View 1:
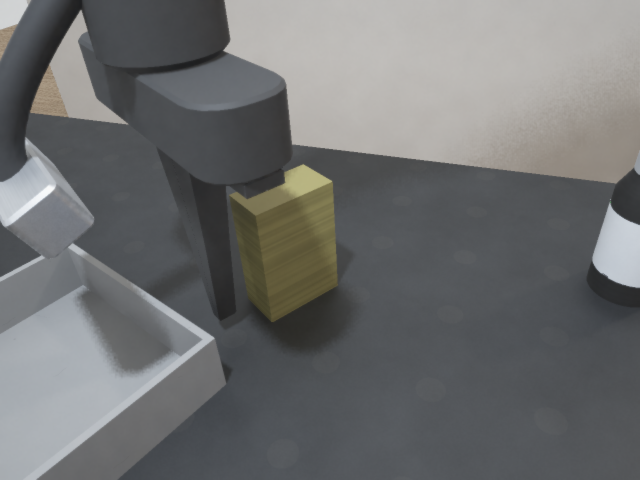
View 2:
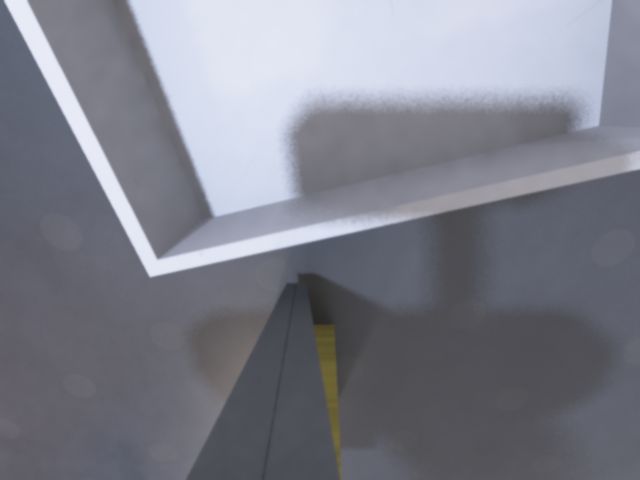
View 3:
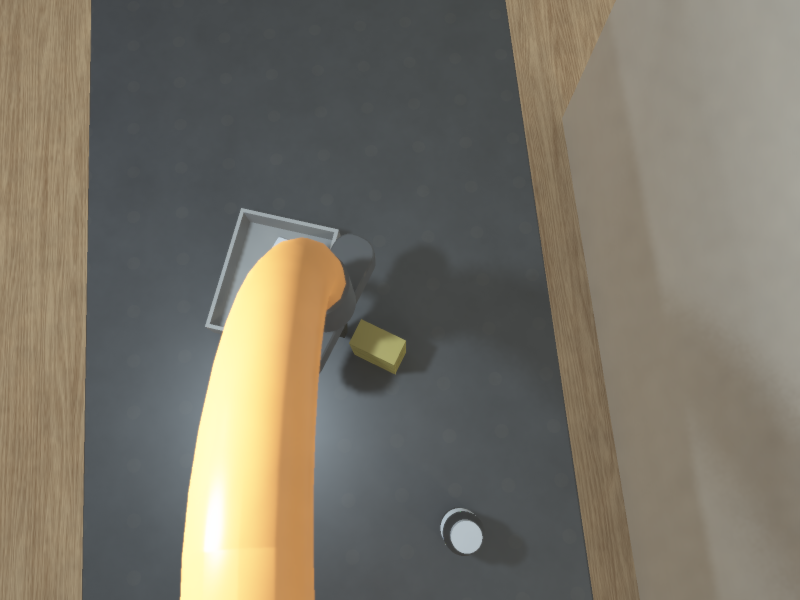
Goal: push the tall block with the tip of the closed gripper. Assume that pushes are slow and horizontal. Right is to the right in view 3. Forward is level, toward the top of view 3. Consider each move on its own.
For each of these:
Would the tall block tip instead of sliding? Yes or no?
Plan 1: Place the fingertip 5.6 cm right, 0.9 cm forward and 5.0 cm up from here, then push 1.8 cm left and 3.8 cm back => Yes
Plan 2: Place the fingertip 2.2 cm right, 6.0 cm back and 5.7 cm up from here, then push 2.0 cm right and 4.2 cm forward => Yes
